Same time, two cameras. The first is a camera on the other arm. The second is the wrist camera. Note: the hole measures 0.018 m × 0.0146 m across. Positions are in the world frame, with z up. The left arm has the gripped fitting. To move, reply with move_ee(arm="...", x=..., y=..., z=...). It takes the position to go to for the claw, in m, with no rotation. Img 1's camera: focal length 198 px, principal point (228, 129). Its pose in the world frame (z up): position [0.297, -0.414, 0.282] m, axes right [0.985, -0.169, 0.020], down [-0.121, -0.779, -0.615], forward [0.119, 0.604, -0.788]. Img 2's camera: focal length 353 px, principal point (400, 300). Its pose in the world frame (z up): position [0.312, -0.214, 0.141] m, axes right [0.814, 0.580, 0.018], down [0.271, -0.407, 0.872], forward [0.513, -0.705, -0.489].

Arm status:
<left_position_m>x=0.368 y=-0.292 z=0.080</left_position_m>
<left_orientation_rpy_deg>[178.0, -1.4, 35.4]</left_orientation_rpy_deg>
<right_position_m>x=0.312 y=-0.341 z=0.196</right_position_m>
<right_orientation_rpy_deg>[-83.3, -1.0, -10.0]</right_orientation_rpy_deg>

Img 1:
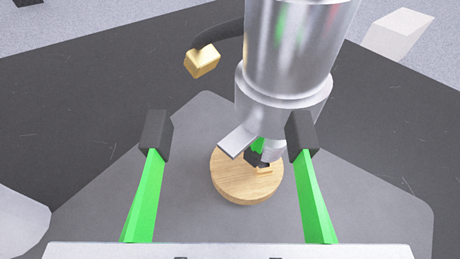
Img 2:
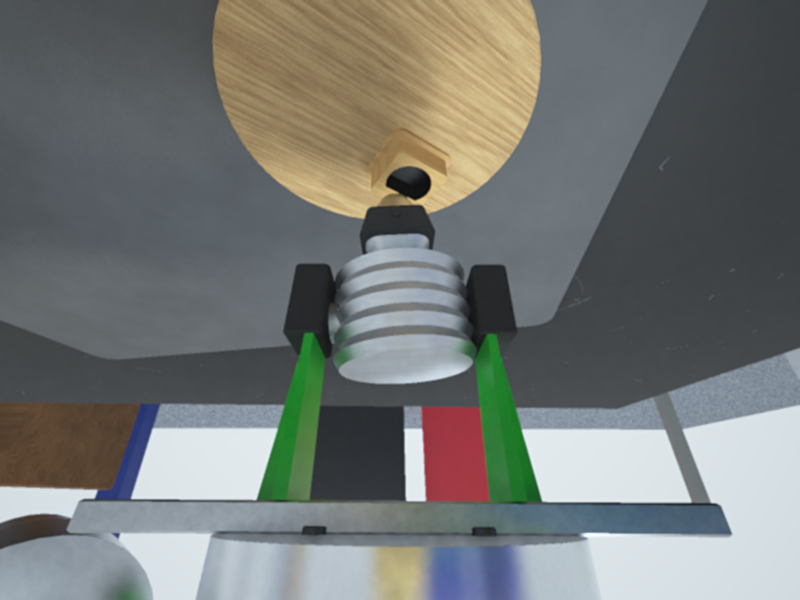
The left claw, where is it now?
x=0.368 y=-0.292 z=0.080
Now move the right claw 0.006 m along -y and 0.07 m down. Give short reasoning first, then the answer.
Now at x=0.312 y=-0.341 z=0.196
Move by x=0.000 y=-0.006 z=-0.070
x: 0.312 + 0.000 = 0.312
y: -0.341 - 0.006 = -0.347
z: 0.196 - 0.070 = 0.126
Final answer: move_ee(arm="right", x=0.312, y=-0.347, z=0.126)
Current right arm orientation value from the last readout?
[-83.3, -1.0, -10.0]
